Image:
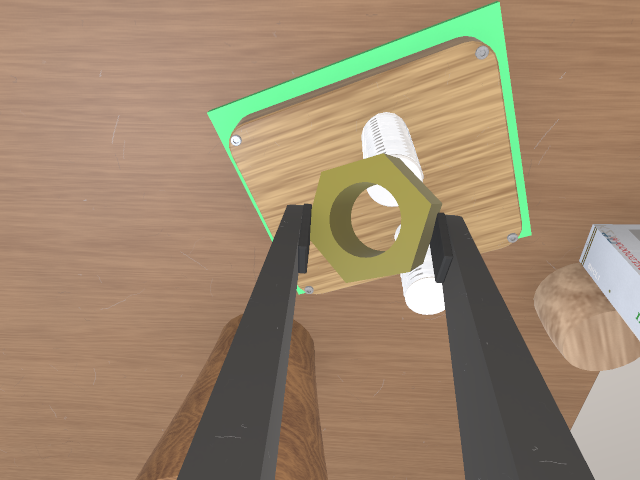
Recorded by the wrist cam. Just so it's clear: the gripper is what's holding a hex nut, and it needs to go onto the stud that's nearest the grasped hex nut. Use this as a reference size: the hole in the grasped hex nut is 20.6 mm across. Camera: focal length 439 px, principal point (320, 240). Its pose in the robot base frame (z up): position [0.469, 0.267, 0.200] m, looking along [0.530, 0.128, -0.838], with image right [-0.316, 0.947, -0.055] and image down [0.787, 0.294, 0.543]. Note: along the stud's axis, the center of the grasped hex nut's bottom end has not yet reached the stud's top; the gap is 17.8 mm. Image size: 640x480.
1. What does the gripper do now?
Swing the hex nut's tail end 16° right and 31° to the far side, pivoting on its leading end. Shift the hex nut 5.6 mm right and 2.4 mm to the near side. Then slide it straight on.
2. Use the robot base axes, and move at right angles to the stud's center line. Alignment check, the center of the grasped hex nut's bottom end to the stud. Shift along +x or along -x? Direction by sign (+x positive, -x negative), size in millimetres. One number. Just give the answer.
-4.9
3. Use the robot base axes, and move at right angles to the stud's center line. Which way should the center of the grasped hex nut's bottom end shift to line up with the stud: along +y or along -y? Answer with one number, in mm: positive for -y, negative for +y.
-3.5
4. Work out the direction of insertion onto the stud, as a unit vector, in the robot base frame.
[0.00, 0.00, -1.00]
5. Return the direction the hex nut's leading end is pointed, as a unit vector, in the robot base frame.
[0.28, 0.49, -0.83]
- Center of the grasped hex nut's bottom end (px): (382, 217)
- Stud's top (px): (394, 182)
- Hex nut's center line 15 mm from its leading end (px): (366, 219)
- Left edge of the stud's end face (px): (367, 187)
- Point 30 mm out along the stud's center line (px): (403, 228)
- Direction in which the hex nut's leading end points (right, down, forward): [0.42, -0.09, 0.90]
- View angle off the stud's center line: 26°
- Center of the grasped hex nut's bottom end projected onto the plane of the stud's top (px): (379, 191)
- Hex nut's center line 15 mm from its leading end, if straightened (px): (385, 244)
